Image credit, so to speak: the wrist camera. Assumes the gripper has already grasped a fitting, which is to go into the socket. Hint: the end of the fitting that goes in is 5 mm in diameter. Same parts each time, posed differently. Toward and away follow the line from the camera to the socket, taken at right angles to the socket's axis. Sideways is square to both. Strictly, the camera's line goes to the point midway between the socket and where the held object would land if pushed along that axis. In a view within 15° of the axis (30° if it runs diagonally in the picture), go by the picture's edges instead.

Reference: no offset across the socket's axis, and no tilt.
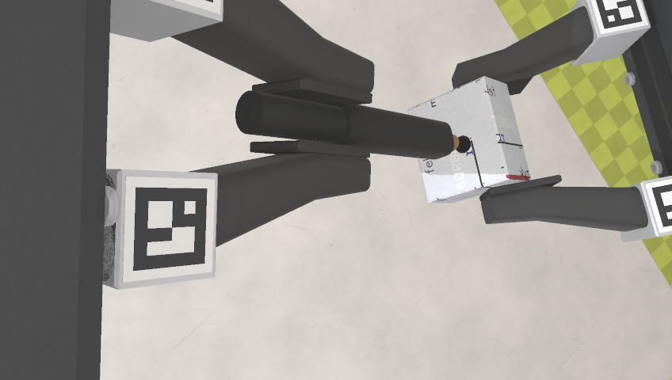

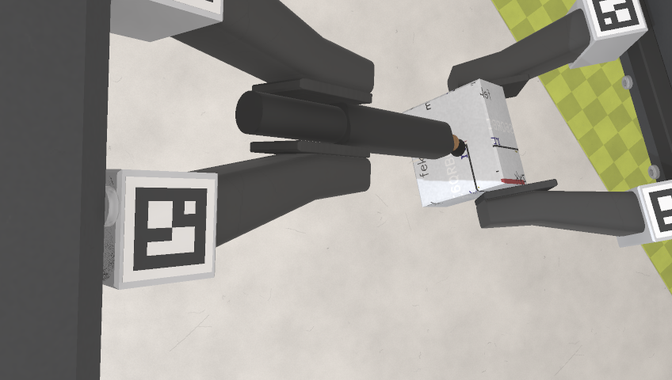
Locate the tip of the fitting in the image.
x=452, y=142

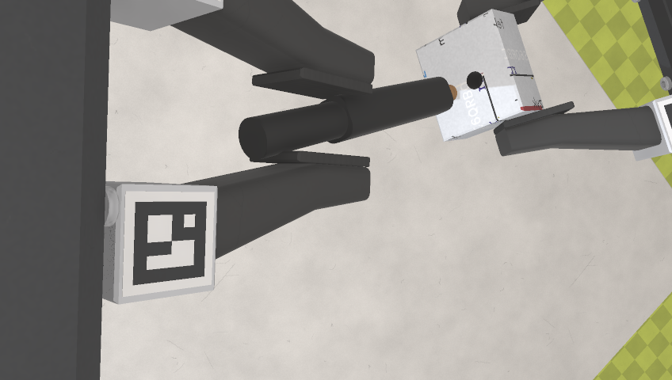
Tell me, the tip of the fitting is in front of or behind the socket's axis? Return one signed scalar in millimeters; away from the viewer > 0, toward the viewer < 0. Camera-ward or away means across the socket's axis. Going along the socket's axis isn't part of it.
1
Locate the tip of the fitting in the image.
x=450, y=93

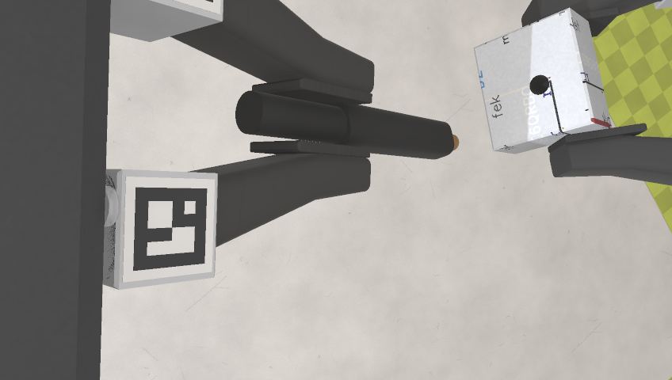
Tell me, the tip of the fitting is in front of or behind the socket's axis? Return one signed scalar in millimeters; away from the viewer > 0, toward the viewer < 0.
18
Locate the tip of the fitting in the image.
x=452, y=142

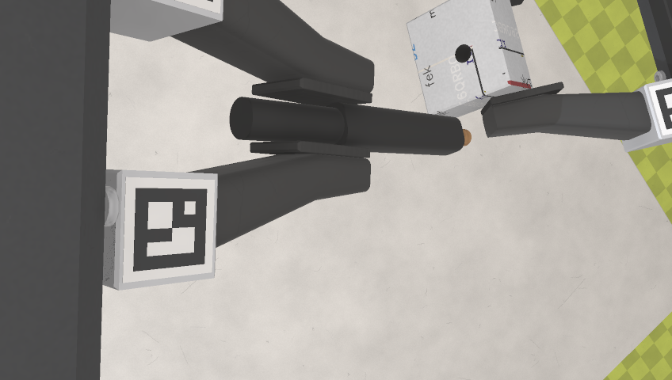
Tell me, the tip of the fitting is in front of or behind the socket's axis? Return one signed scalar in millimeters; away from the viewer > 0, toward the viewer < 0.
-9
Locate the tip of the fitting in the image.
x=464, y=137

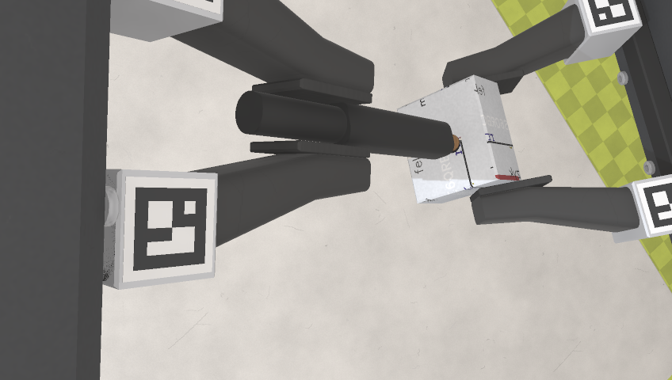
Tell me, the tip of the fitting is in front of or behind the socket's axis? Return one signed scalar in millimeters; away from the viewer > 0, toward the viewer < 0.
-1
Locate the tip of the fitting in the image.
x=452, y=142

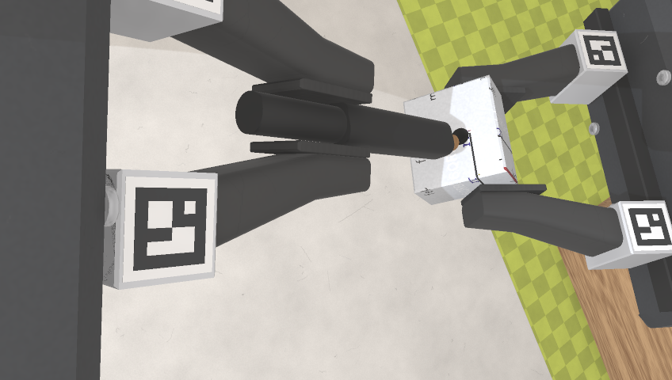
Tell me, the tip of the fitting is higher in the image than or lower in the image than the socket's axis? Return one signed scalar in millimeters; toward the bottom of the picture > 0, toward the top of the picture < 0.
4
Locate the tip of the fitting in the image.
x=452, y=142

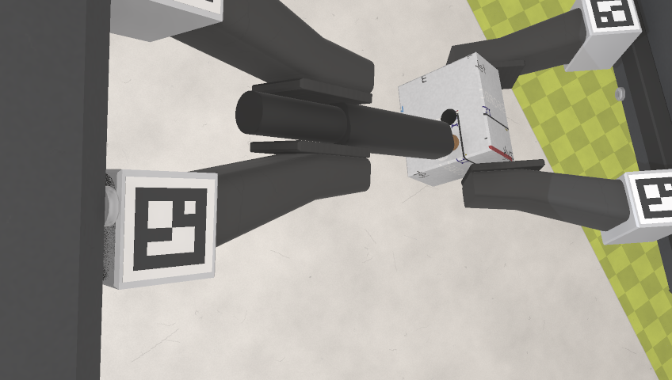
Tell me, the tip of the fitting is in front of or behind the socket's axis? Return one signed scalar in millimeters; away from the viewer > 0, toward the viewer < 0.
-7
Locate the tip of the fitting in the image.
x=452, y=142
